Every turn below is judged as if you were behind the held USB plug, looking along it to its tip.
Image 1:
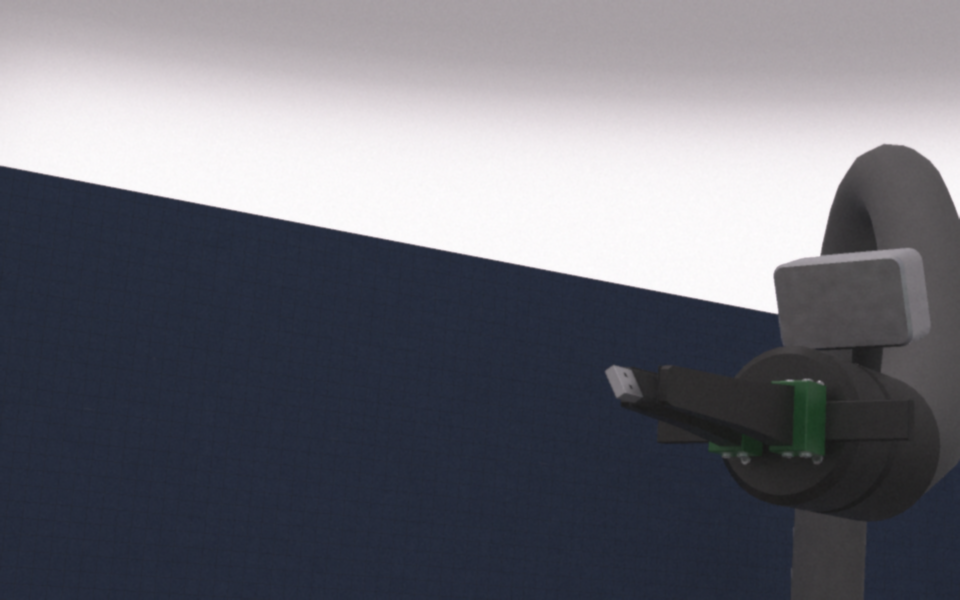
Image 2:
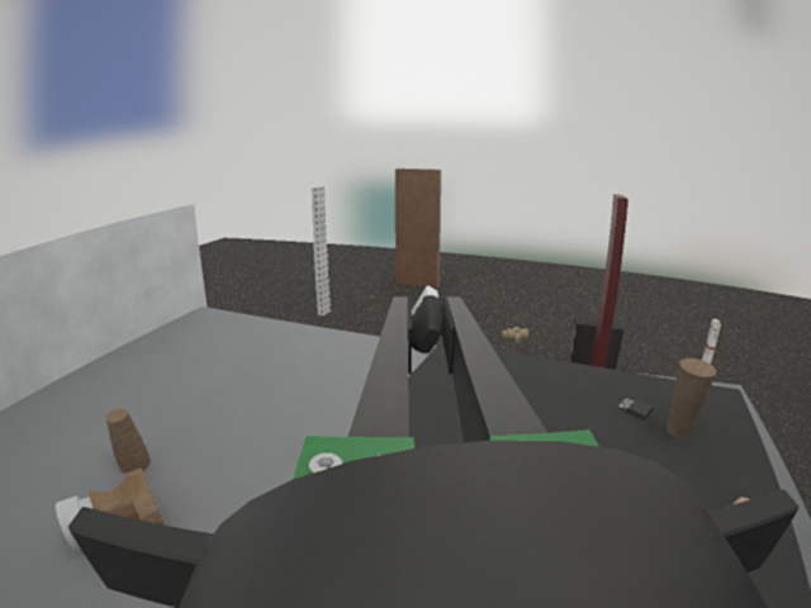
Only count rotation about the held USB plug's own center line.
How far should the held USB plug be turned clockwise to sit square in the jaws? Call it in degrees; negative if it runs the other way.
-29.6
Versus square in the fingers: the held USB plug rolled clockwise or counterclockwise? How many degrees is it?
Clockwise, 29.6 deg
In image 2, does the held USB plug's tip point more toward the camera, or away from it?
Away
